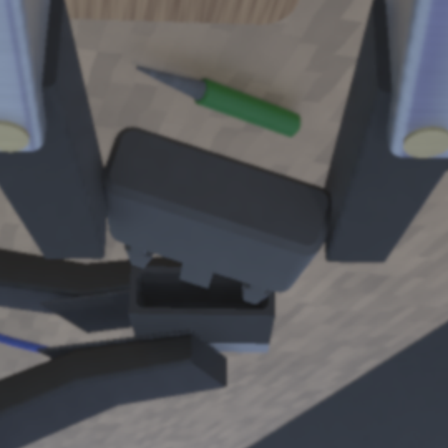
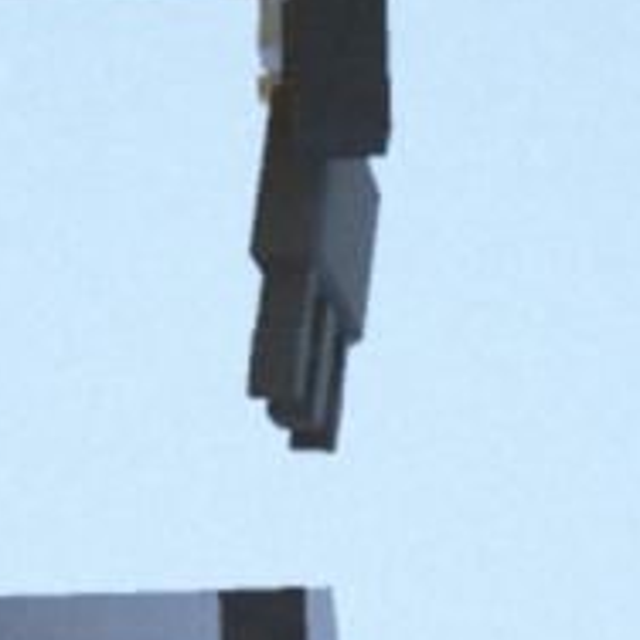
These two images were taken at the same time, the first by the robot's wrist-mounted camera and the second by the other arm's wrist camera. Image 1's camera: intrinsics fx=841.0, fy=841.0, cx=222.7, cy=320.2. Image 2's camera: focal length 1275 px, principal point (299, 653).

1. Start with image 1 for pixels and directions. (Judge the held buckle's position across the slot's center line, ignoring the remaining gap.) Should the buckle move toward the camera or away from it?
away

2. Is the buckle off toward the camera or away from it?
toward

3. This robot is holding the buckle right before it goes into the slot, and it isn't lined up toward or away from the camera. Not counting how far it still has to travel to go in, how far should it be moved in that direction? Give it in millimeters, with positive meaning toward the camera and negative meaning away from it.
-4.8 mm

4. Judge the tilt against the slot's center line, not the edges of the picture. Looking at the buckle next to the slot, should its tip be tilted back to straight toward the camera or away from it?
Its tip should be tilted back toward the camera.

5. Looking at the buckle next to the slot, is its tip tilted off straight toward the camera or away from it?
Its tip is tilted off away from the camera.

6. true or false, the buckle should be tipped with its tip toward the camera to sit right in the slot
true

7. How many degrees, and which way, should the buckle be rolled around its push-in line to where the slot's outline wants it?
16° counterclockwise.

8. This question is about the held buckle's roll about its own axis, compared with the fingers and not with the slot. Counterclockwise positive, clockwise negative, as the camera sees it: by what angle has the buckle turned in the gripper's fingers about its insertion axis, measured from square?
-16°

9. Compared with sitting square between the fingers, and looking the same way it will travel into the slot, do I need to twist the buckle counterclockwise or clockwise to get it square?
counterclockwise

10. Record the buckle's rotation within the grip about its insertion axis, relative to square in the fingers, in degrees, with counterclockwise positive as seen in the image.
-16°

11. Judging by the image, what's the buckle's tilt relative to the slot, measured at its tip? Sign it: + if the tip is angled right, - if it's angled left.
-4°

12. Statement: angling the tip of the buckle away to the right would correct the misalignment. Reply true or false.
true
